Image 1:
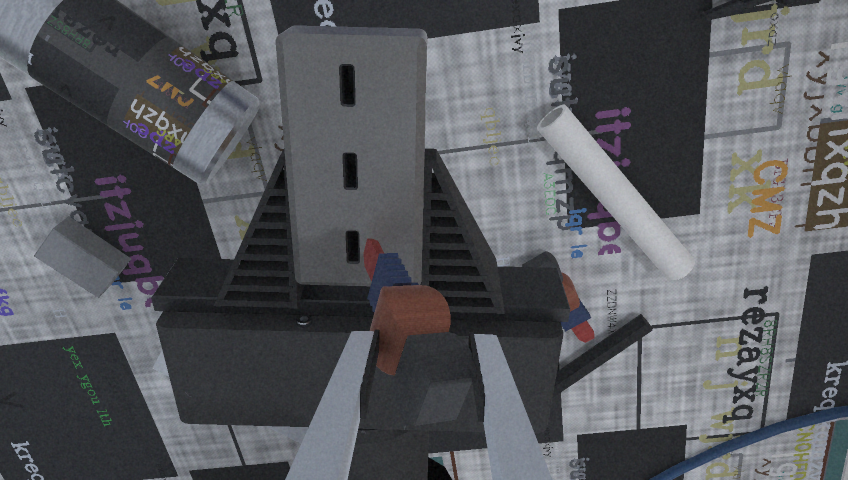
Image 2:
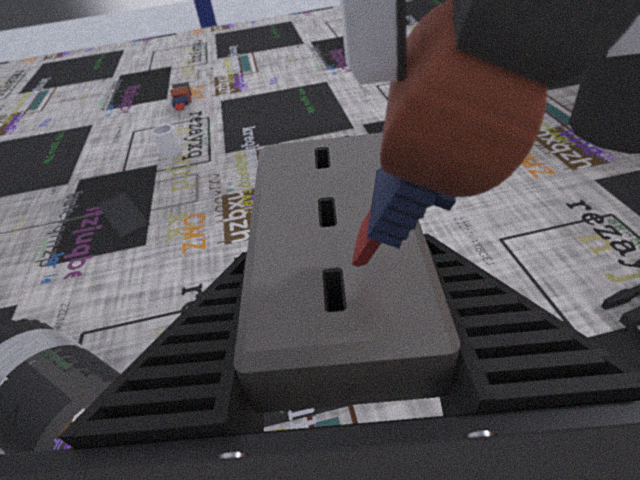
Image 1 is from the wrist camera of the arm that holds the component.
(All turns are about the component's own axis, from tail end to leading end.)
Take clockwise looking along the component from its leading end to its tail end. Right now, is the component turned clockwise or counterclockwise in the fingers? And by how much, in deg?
14 degrees counterclockwise

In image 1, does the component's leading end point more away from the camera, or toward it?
away

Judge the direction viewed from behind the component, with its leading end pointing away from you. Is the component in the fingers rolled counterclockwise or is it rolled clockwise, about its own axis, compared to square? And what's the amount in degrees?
14 degrees clockwise

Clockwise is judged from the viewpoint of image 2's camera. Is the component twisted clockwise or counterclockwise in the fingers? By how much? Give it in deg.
14 degrees clockwise

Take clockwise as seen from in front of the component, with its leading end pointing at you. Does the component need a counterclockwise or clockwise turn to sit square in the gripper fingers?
clockwise
